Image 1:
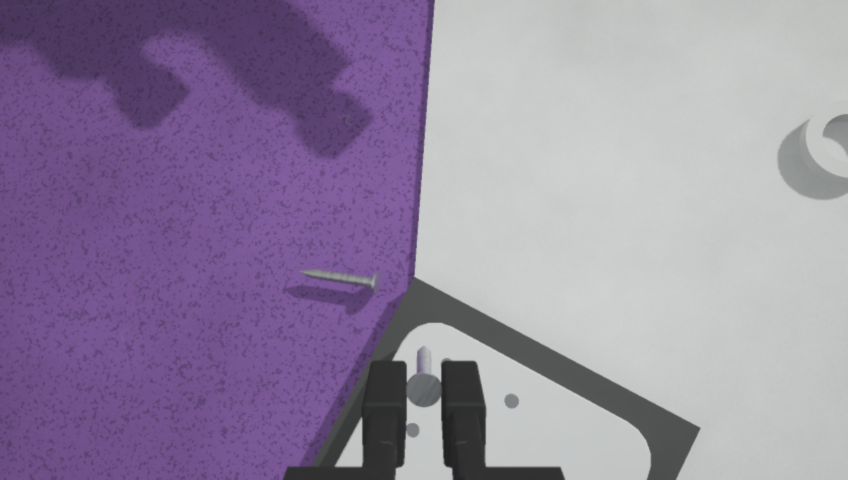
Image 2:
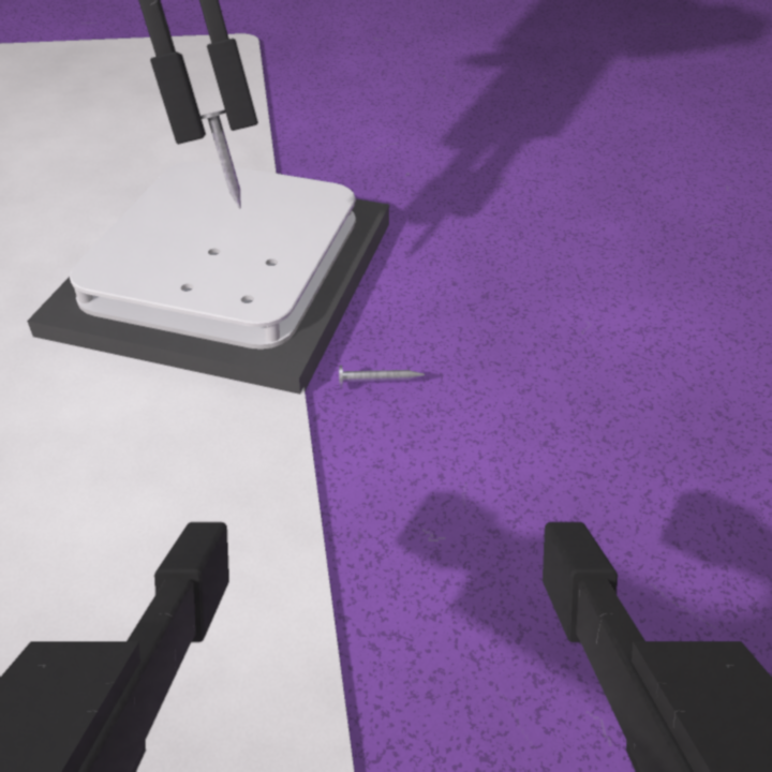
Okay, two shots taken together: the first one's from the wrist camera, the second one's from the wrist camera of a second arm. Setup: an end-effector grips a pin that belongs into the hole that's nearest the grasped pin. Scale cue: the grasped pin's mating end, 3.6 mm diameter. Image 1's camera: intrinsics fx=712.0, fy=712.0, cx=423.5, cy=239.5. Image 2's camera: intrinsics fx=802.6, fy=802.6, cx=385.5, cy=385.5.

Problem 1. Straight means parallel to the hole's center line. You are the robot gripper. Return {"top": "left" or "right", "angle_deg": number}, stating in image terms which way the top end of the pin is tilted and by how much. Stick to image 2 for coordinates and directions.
{"top": "left", "angle_deg": 9}
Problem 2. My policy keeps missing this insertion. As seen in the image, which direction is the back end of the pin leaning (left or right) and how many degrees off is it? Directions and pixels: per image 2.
Left, 9 degrees
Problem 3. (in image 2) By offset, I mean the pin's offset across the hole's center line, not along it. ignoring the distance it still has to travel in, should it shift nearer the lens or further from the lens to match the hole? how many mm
further from the lens, 3.1 mm
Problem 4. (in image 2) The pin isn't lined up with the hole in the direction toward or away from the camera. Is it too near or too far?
Too near
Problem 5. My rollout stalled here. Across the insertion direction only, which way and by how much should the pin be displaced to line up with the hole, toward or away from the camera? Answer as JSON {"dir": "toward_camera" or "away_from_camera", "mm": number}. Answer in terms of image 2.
{"dir": "away_from_camera", "mm": 3.1}
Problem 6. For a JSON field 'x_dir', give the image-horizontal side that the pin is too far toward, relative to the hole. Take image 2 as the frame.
right
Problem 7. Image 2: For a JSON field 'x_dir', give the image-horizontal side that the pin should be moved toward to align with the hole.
left
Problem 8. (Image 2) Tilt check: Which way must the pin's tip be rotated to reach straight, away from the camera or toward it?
The tip must be rotated 24° away from the camera.
